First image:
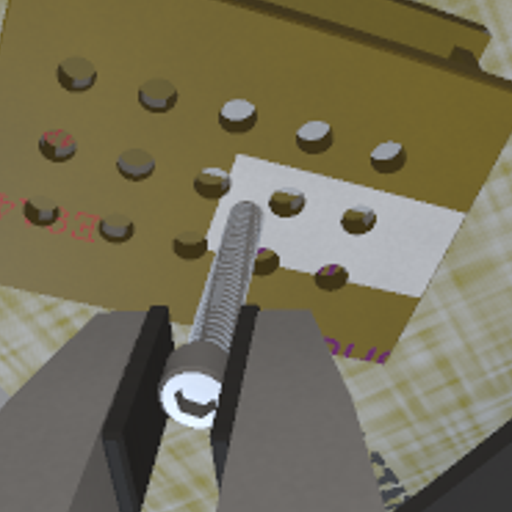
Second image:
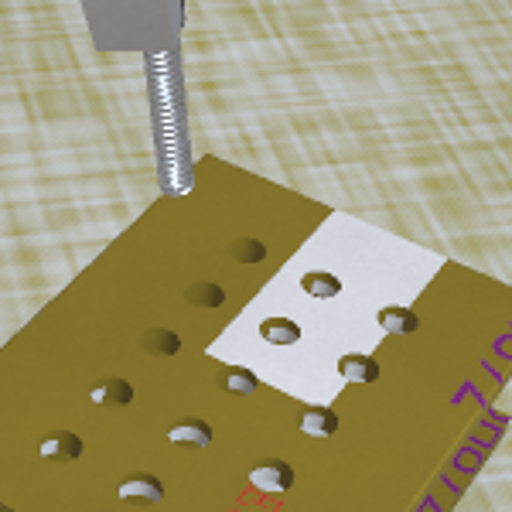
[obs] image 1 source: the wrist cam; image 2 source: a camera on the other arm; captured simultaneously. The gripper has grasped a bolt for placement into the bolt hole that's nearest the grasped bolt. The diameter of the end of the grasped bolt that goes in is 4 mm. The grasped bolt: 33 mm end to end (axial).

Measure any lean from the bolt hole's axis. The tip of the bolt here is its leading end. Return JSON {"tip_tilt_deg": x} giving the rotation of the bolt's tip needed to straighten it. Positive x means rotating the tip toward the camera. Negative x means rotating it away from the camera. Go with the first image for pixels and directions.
{"tip_tilt_deg": 10}
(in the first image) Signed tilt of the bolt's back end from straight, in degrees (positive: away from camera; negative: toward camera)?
-10°
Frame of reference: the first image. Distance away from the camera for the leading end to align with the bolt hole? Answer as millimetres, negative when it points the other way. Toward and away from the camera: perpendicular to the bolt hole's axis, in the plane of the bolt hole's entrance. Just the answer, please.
1
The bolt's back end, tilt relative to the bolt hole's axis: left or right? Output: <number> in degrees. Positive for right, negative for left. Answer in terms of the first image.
-10
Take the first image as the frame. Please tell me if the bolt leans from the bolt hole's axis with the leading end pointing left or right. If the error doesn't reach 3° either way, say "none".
Right
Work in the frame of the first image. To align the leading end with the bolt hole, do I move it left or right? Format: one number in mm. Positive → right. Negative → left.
0
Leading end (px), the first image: [247, 216]
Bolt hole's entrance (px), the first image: [237, 117]
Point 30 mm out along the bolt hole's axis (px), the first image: [250, 255]
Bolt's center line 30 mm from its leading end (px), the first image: [202, 375]
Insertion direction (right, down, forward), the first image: [-0.19, -0.60, 0.78]
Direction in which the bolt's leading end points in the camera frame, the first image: [-0.02, -0.46, 0.89]
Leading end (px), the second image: [176, 184]
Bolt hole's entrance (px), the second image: [159, 342]
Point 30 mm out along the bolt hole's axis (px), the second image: [189, 140]
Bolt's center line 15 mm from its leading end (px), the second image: [165, 82]
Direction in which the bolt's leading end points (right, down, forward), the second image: [0.17, 0.55, 0.81]
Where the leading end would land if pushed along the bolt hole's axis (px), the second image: [154, 340]
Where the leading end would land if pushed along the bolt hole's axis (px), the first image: [238, 112]
